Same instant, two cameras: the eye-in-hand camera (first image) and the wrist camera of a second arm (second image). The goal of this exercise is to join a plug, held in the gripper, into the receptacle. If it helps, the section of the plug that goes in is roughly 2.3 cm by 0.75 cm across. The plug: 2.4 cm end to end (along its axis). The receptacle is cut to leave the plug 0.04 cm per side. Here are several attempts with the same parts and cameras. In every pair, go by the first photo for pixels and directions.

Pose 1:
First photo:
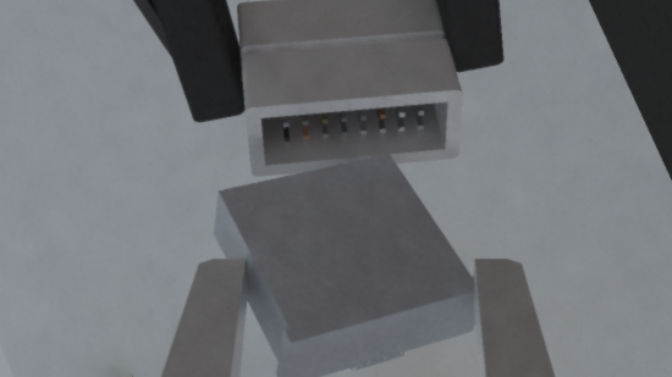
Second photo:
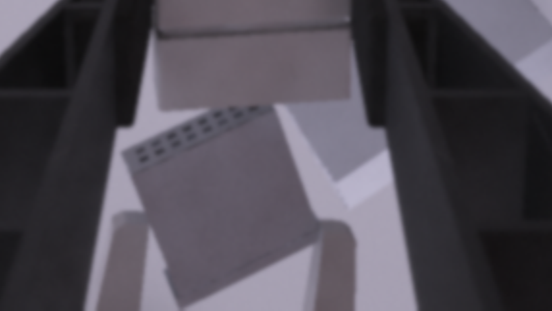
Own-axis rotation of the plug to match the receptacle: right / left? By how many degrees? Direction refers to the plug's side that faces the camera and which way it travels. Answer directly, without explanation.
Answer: Left, 9 degrees

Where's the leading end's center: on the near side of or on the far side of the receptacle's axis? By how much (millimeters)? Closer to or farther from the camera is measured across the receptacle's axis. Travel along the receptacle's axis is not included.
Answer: Far side, 2 mm

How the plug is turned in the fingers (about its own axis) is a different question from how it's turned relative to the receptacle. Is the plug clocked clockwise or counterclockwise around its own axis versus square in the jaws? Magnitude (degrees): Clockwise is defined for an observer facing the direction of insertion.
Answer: Clockwise, 10 degrees

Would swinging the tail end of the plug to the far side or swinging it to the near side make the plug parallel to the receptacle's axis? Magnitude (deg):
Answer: Near side, 5 degrees

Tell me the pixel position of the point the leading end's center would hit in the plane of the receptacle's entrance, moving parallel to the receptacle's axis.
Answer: (297, 152)

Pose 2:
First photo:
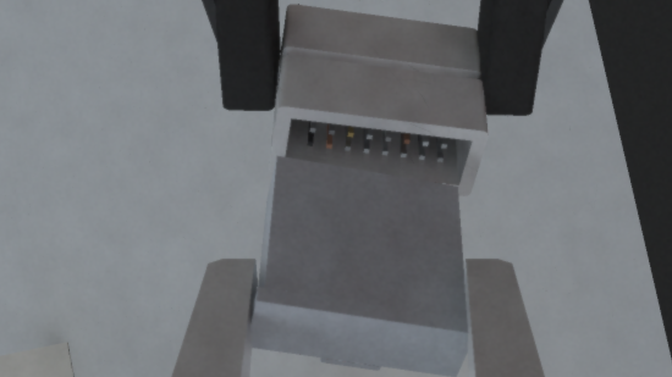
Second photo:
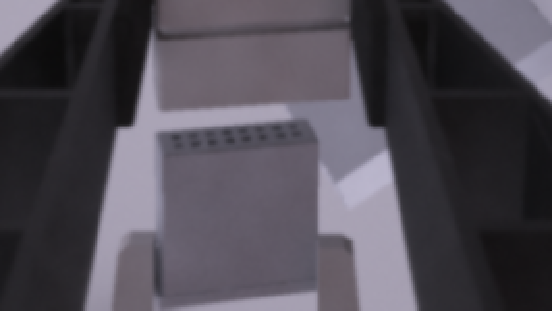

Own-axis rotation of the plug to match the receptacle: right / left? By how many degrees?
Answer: Left, 4 degrees

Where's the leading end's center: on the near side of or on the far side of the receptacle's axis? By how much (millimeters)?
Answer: 0 mm

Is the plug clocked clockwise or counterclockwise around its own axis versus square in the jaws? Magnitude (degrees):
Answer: Clockwise, 13 degrees

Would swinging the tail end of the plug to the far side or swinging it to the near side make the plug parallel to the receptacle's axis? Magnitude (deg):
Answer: Far side, 1 degree

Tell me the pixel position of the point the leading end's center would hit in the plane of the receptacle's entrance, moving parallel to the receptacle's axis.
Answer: (362, 150)

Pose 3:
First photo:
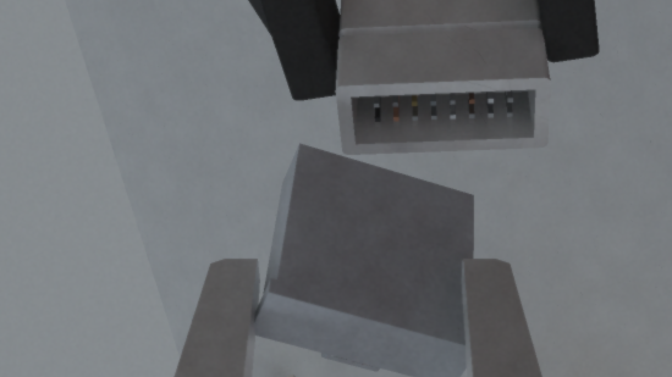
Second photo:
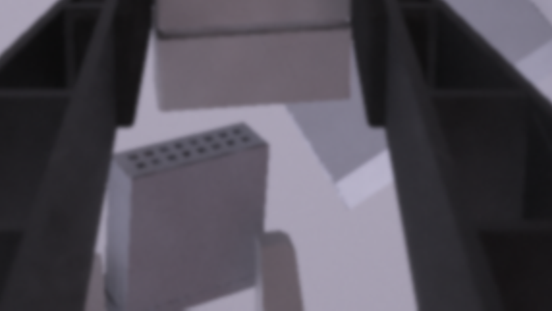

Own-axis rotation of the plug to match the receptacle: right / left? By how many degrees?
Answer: Left, 23 degrees

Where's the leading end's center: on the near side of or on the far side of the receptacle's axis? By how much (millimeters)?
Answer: Far side, 3 mm

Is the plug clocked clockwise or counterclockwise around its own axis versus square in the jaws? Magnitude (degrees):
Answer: Clockwise, 20 degrees

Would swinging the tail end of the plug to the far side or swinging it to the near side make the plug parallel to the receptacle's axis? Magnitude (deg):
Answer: Near side, 2 degrees

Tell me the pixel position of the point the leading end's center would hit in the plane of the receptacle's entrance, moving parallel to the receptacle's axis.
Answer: (379, 133)

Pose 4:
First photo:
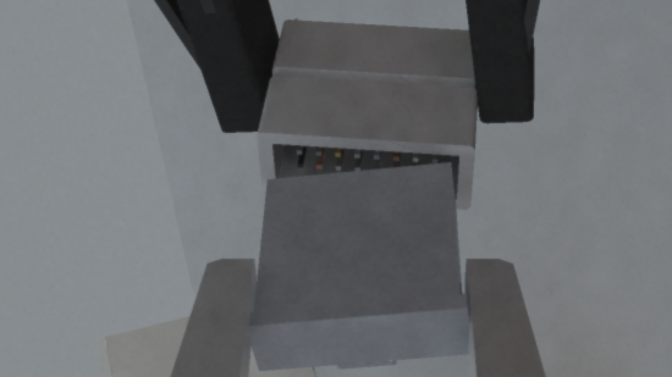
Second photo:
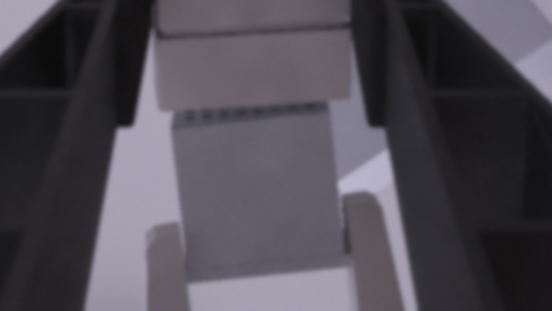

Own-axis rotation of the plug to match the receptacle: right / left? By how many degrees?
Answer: Right, 7 degrees

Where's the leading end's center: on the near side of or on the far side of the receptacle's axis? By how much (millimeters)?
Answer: 0 mm

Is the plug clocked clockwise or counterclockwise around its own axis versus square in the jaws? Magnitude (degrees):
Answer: Counterclockwise, 7 degrees

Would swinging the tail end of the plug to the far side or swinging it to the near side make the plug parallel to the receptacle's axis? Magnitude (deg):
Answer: Far side, 5 degrees

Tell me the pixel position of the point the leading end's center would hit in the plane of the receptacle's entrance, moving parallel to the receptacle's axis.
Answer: (365, 171)

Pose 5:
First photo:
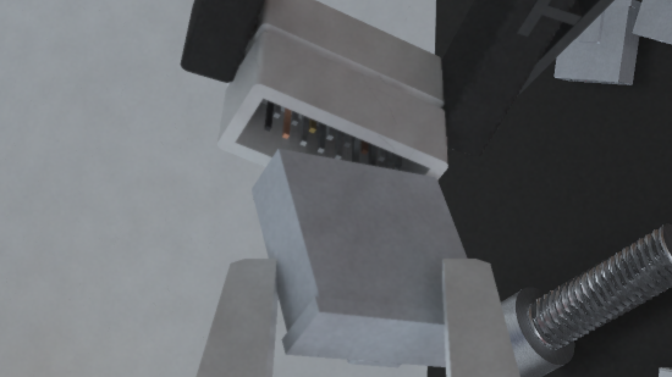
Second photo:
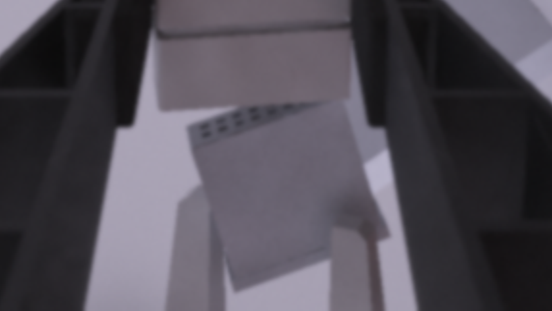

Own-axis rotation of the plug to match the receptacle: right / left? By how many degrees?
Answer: 0 degrees

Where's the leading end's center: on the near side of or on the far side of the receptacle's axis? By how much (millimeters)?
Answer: Far side, 1 mm

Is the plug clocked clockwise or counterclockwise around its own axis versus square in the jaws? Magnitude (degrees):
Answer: Clockwise, 30 degrees

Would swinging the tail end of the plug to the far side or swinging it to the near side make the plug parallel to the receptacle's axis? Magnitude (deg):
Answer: Near side, 7 degrees

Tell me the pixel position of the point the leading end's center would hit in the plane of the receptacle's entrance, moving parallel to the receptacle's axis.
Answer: (346, 160)
